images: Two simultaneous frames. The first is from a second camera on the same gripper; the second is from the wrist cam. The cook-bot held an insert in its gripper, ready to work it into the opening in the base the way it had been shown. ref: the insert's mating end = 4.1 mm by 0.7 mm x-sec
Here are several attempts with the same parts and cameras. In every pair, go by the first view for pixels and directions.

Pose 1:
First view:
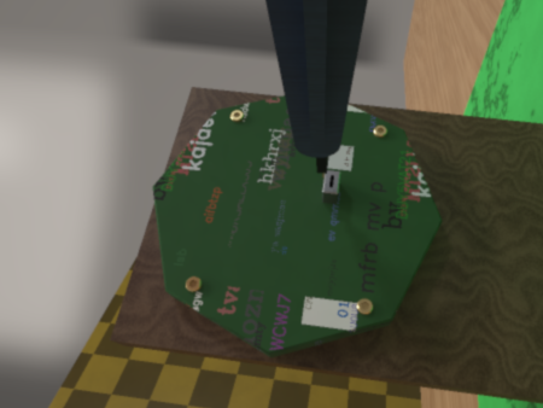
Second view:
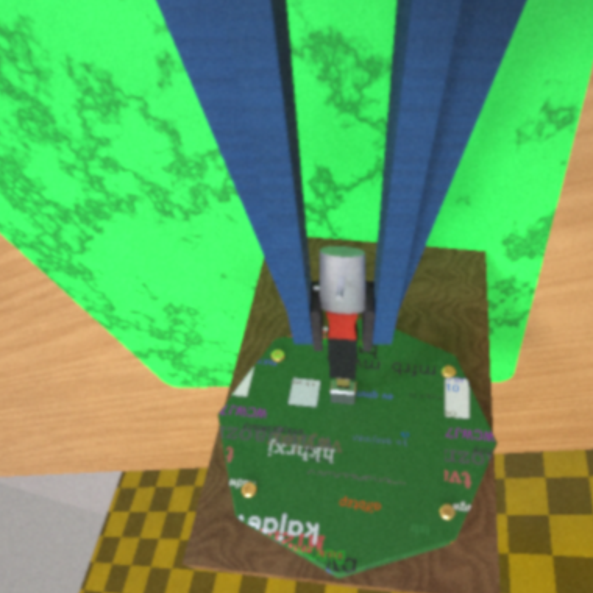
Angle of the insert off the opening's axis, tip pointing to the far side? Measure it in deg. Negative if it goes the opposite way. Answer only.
0
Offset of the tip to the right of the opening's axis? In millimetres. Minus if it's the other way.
-3
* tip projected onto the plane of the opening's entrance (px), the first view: [323, 180]
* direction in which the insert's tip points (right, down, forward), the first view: [0.03, 0.43, 0.90]
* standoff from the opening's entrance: 5 mm

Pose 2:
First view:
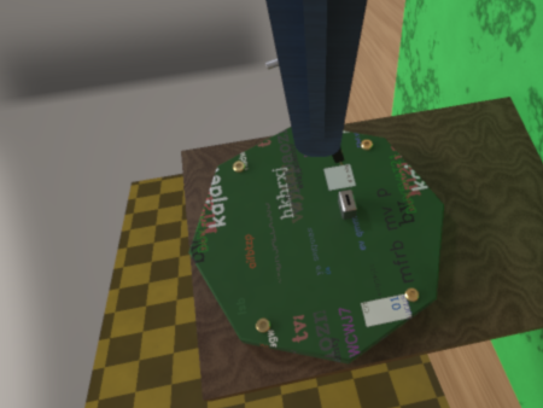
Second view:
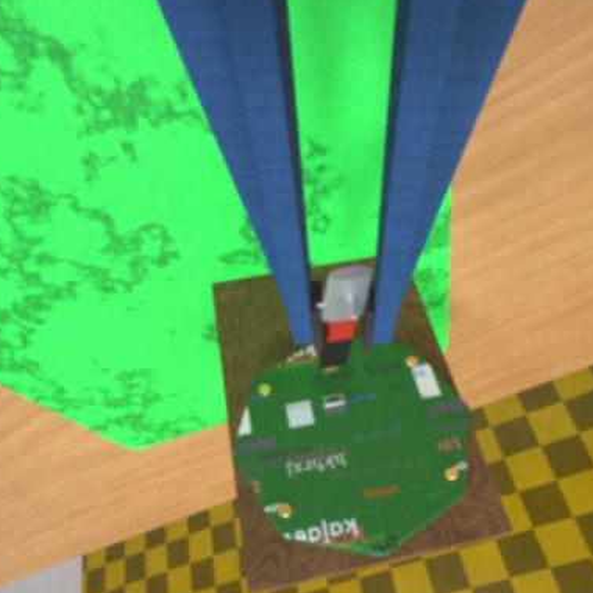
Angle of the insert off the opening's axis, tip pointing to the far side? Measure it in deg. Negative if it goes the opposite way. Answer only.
8
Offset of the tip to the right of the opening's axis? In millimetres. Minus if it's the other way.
-4
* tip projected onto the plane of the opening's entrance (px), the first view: [337, 198]
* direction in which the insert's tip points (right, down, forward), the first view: [0.22, 0.32, 0.92]
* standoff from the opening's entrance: 26 mm

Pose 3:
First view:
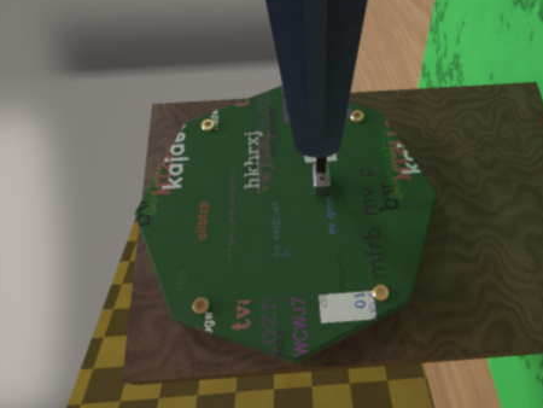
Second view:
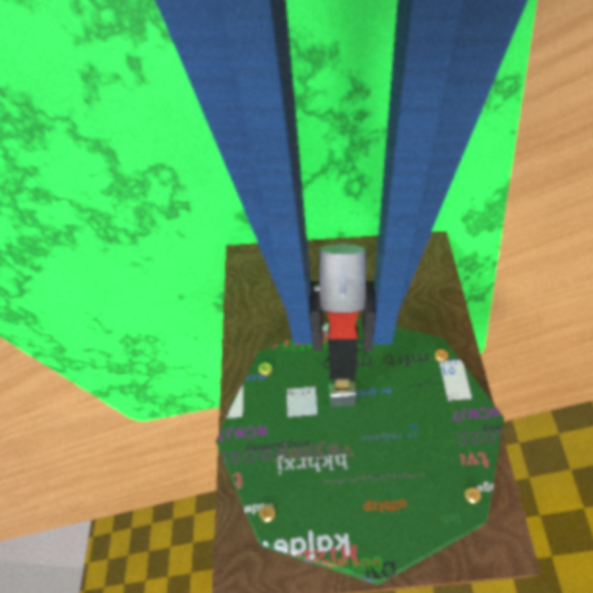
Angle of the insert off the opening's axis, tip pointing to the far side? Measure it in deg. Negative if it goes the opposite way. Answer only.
0
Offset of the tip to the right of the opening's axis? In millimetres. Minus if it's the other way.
0
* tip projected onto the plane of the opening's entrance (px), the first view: [321, 174]
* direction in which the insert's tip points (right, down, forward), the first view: [0.01, 0.42, 0.91]
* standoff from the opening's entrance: 1 mm

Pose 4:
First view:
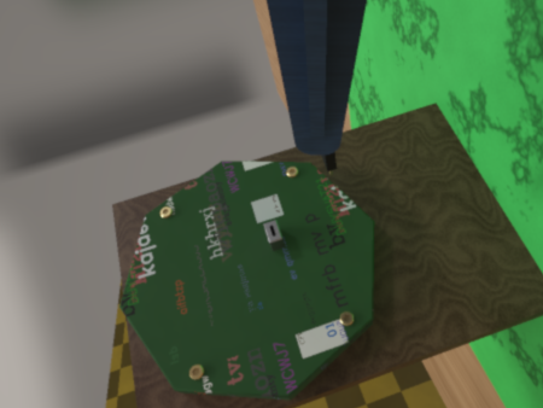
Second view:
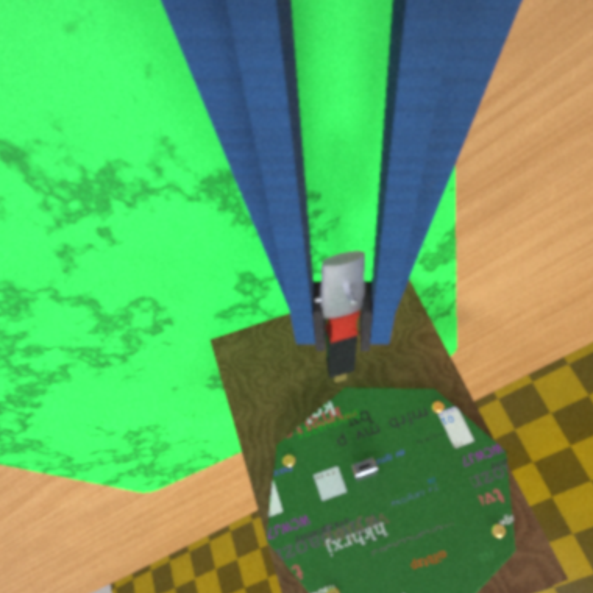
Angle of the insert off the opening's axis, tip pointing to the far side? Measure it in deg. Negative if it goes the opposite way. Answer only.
4
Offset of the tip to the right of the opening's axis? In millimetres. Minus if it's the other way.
23
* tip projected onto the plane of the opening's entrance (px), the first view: [333, 211]
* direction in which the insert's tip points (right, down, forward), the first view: [0.10, 0.41, 0.91]
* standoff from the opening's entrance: 27 mm

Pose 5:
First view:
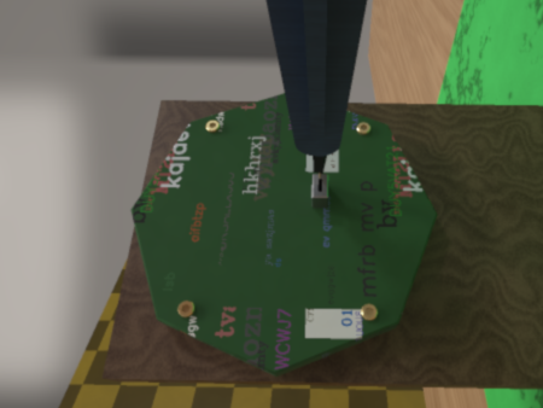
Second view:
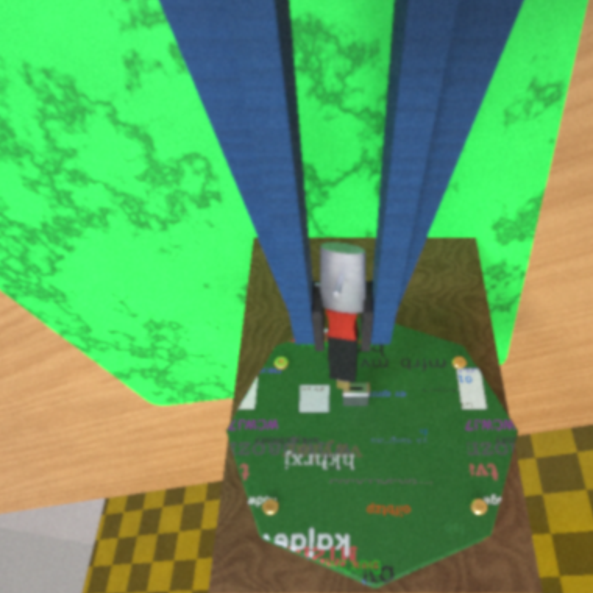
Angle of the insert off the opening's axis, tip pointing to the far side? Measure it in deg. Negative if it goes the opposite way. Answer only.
0
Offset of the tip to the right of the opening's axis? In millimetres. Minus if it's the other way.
0
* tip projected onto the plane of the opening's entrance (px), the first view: [320, 173]
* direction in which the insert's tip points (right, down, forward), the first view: [0.00, 0.42, 0.91]
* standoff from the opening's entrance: 0 mm

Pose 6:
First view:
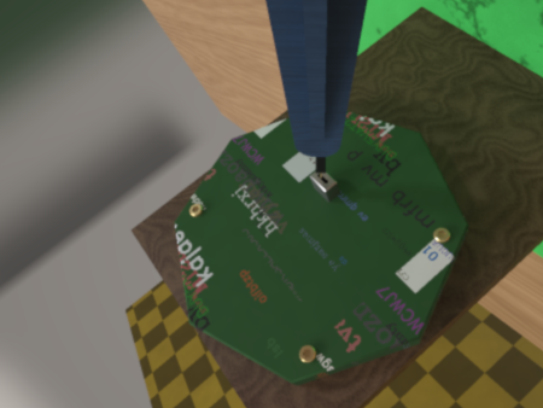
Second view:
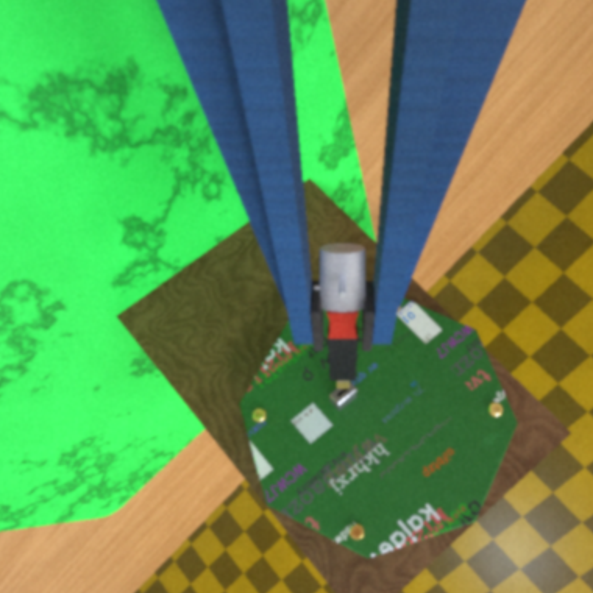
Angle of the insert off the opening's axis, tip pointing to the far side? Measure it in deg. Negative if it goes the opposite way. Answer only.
5
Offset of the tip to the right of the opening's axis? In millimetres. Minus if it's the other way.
0
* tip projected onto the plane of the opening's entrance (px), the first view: [323, 178]
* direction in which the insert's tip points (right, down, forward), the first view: [0.00, 0.42, 0.91]
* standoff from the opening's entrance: 4 mm
